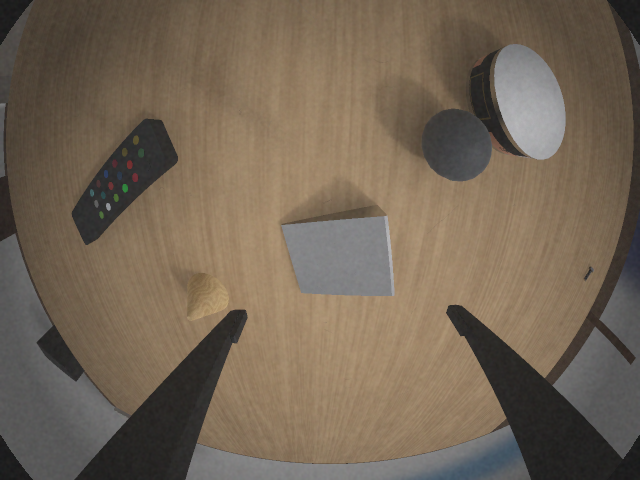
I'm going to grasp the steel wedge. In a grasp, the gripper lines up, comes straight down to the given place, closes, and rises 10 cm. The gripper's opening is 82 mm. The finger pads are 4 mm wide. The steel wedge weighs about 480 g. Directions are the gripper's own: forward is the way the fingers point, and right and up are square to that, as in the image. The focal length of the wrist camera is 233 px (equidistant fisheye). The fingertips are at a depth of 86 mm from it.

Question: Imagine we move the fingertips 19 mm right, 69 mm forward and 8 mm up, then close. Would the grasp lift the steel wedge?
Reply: No.

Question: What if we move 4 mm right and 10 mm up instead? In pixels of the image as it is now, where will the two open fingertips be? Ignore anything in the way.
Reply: (252, 292) and (461, 287)

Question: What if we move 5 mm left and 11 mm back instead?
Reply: (227, 331) and (447, 327)
